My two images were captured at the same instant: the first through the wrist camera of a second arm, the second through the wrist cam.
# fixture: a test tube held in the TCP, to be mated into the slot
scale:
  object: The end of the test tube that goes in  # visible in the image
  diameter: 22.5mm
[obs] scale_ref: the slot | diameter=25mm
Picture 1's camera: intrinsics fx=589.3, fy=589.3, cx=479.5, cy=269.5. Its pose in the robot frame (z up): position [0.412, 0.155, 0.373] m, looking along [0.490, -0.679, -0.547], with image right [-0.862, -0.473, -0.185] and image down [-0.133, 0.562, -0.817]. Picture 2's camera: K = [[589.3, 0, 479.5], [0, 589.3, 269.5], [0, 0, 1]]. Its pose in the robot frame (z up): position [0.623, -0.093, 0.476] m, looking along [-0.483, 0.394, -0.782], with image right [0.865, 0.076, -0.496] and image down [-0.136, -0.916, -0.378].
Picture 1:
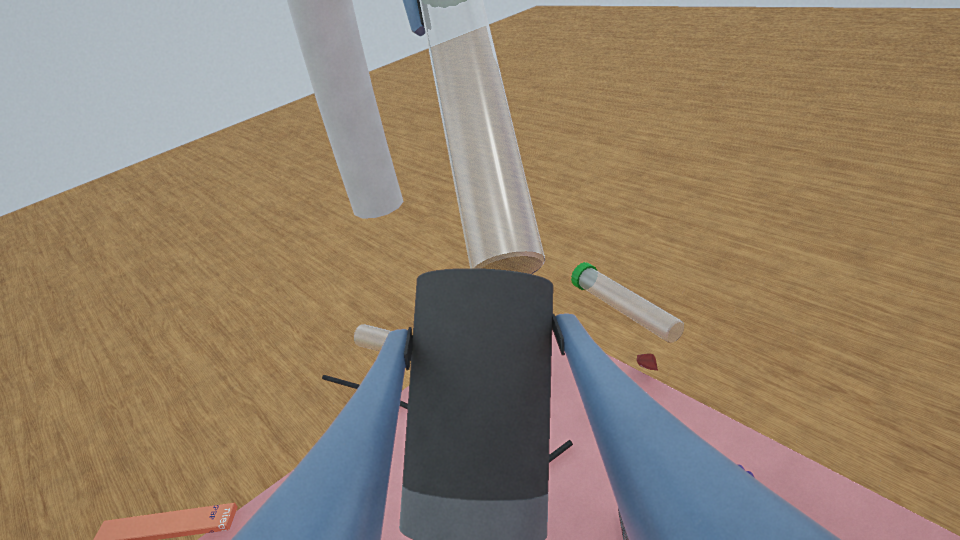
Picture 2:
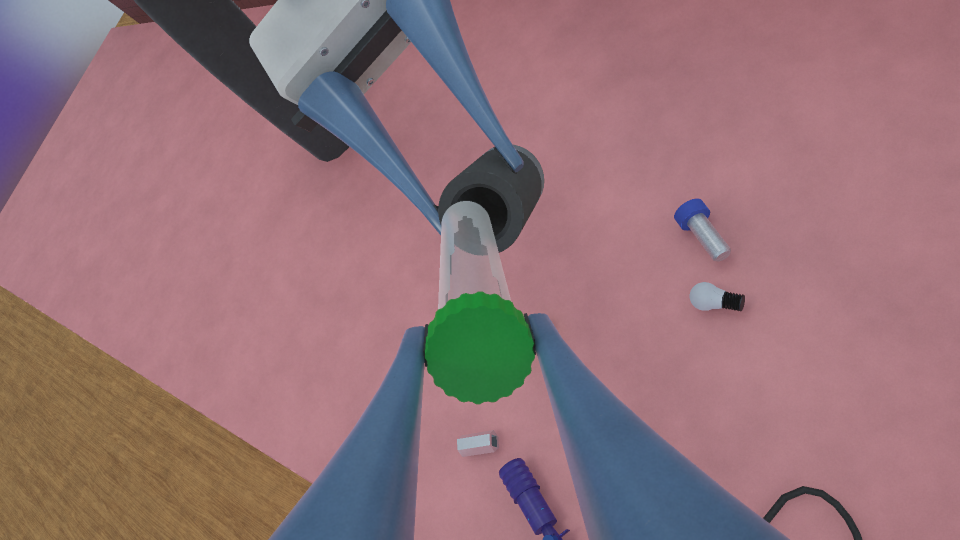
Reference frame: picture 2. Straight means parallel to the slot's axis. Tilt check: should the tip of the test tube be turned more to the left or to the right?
right

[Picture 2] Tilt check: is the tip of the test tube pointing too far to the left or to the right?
left

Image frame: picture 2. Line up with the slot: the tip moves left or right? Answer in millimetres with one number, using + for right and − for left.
5.8

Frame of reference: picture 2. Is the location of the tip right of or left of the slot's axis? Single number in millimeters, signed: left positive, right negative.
5.8

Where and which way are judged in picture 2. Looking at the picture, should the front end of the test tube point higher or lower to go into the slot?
higher

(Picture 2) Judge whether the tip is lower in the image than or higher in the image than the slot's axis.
lower
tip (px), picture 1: (509, 270)
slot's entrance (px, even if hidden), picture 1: (485, 281)
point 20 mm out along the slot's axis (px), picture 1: (488, 217)
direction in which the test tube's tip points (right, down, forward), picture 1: [0.18, 0.92, -0.36]
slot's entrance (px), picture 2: (480, 214)
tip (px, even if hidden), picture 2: (466, 224)
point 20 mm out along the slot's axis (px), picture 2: (469, 227)
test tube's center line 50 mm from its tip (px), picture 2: (469, 259)
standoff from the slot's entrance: 3.6 mm
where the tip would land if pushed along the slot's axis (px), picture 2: (467, 222)
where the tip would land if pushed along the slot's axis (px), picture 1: (508, 282)
